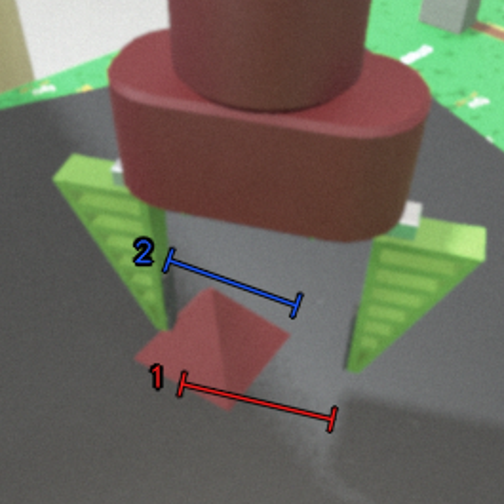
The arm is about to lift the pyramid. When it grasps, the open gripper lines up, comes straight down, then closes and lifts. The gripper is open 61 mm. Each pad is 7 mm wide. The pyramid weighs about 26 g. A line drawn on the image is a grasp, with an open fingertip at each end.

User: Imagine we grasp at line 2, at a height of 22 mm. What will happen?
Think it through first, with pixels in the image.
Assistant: Open fingertips: [168, 260] and [296, 305]
Way in: clear.
Between the pads: nothing. They close 5 mm to the side of it.
Answer: The fingers miss it, and close on air.
